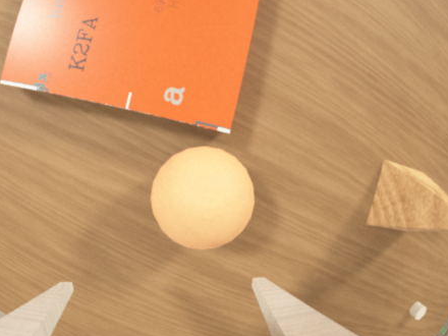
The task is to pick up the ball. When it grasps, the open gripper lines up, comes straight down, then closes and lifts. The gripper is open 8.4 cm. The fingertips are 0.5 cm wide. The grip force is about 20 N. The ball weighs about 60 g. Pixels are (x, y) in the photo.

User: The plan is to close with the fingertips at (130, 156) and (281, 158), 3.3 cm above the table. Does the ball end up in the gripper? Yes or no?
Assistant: No
